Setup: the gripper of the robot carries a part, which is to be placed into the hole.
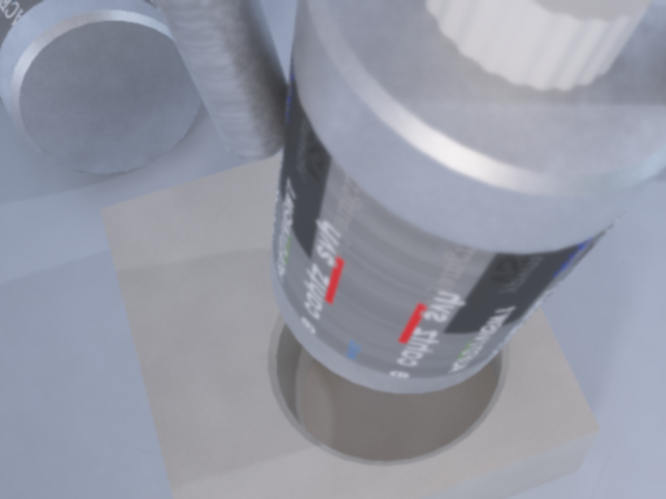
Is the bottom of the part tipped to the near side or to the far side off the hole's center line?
far side
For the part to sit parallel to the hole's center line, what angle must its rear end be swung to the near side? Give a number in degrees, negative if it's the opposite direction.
-6
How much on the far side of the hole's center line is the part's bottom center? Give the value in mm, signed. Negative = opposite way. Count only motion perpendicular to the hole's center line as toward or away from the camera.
7.6
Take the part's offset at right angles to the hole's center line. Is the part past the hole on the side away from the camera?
Yes
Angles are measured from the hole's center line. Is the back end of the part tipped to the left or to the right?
right
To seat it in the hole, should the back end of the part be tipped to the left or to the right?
left
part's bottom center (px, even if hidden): (397,280)
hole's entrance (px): (389,349)
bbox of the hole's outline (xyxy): [275, 252, 502, 458]
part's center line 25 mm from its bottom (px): (421,227)
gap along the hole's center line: 22.8 mm
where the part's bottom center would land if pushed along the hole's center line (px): (404,322)
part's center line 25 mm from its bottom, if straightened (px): (387,220)
